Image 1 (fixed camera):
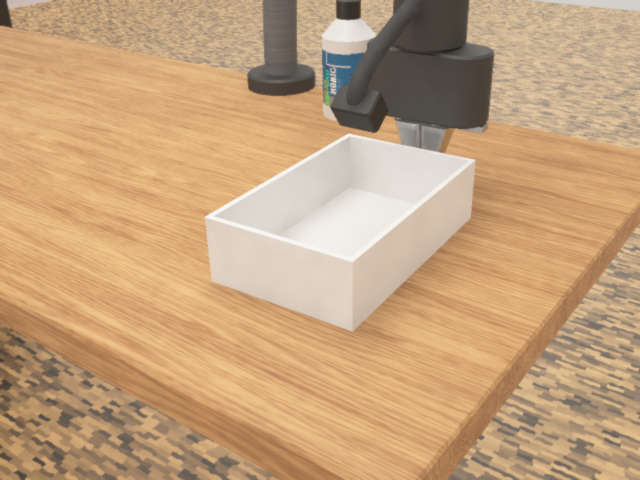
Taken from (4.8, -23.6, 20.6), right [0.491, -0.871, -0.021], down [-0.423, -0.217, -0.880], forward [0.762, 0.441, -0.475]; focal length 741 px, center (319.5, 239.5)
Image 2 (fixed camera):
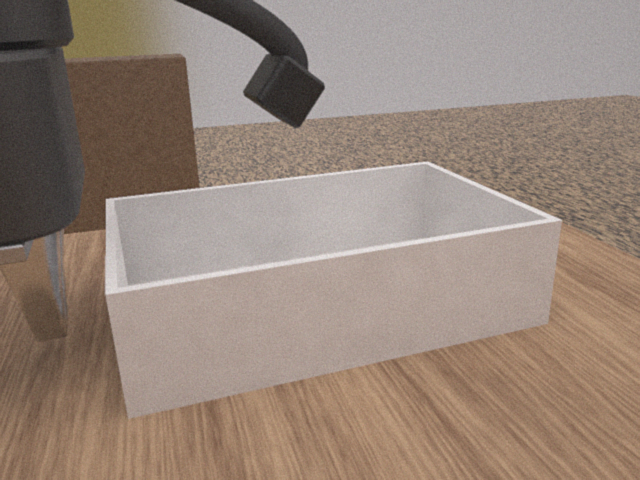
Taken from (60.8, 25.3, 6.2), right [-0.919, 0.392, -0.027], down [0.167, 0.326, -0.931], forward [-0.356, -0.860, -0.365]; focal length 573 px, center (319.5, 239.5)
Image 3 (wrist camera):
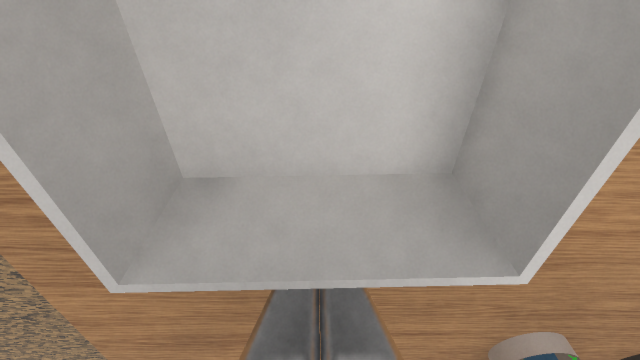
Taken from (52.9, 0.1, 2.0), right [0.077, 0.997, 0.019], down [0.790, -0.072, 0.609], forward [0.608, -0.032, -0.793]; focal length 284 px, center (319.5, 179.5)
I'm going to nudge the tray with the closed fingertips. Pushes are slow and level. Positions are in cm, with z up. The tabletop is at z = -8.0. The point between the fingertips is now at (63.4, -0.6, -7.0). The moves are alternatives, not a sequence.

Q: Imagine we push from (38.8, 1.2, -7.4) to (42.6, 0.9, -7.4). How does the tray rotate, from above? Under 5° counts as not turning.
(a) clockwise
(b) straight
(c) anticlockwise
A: b

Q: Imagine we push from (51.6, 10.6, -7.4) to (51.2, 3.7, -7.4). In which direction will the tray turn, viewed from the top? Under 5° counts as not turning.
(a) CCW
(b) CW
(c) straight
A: c

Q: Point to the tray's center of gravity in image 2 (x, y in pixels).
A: (315, 272)

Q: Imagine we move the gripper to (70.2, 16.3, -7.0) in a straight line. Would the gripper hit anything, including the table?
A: No.

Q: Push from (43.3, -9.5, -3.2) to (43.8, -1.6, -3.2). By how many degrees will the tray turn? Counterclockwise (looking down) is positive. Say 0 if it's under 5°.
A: -17

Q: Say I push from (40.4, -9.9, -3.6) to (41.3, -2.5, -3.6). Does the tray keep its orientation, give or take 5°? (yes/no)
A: no

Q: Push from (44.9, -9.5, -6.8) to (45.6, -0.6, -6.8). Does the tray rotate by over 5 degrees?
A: Yes

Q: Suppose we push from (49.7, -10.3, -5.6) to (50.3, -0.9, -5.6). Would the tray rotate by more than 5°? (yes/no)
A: no

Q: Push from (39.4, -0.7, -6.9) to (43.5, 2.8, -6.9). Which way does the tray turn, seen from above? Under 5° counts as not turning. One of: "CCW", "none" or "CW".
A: CW

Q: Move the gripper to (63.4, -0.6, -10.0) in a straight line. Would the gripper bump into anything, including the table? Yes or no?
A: Yes
